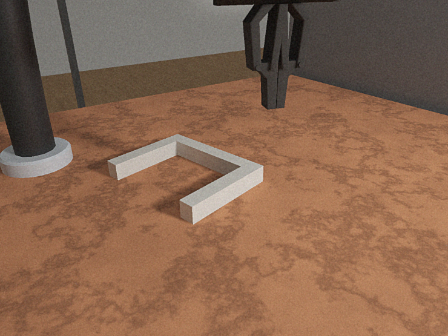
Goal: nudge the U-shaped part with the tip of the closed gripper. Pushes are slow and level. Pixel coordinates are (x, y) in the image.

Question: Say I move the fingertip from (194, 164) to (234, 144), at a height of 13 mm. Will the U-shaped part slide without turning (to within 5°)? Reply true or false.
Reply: true
